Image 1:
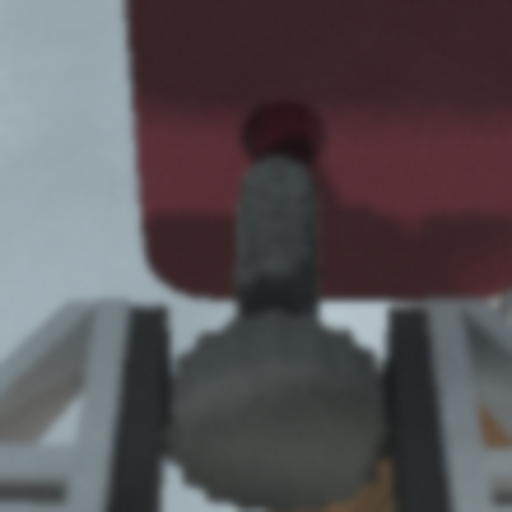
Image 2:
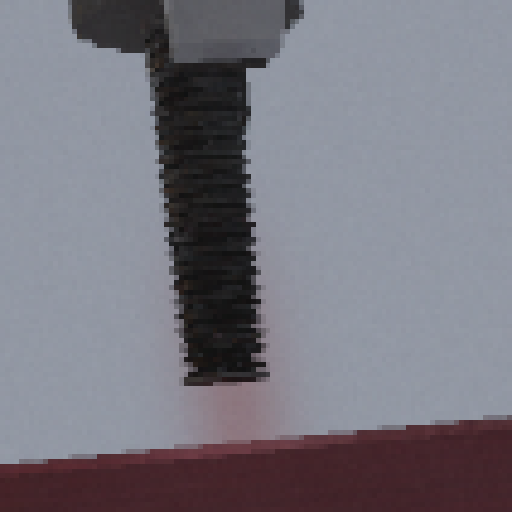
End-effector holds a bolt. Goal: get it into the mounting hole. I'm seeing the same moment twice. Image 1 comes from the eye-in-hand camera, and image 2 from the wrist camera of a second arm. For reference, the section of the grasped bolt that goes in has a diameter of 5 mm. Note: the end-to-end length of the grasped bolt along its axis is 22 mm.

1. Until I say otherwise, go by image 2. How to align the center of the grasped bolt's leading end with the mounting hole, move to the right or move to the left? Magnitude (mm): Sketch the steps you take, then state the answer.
Leading end at (226, 382), mounting hole at (262, 440)
Gap along the axis ≈ 3.3 mm
Pushed straight in, it lands at (232, 443)
Its miss has a component of 29.5 px to the left
Scale that way ≈ 18.38 px/mm
Offset = 29.5 / 18.38 = 1.6 mm
Final answer: 1.6 mm right
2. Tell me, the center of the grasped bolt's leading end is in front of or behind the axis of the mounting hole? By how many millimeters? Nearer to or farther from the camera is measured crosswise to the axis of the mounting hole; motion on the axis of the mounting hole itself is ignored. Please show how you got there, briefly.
Image 2: leading end at (226, 382), mounting hole at (262, 440)
Image 1: leading end at (277, 188), mounting hole at (284, 137)
Let g be the gap along the axis, d the offset away from image 2's camera, and s the offset to the right in image 2
s ≈ -1.6 mm
In image 2 it looks 3.3 mm out along the axis: 1.0 g = 3.3
In image 1 it looks -0.4 mm across the axis (right is positive): -0.99 d + 0.1 s = -0.4
Solving: g = 3.3 mm, d = 0.2 mm
Final answer: 0.2 mm behind
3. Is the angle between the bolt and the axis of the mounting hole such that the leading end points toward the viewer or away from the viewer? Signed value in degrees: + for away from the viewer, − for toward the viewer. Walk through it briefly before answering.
Leading end at (226, 382)
10 mm back along its center line: (206, 188)
If it were straight, that would be at (206, 188)
The difference has a component of 0.0 px toward the viewer
At about 3.29 px/mm, that's 0.0 / 3.29 = 0.0 mm
Its rear end leans asin(0.0 / 10) = 0° that way
Final answer: 0
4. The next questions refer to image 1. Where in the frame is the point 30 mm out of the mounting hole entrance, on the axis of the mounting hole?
(285, 495)
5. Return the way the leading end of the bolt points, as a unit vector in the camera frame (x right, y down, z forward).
[0.02, -0.70, 0.71]
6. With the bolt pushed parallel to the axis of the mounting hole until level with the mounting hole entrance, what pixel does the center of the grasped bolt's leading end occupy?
(277, 158)
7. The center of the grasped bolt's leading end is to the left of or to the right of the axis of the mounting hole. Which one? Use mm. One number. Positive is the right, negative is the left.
-0.4
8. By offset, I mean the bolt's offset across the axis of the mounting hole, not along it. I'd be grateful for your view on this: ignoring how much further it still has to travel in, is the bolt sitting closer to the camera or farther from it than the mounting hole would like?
farther
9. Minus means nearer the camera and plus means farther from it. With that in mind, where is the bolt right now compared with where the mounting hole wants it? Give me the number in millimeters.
+1.6 mm
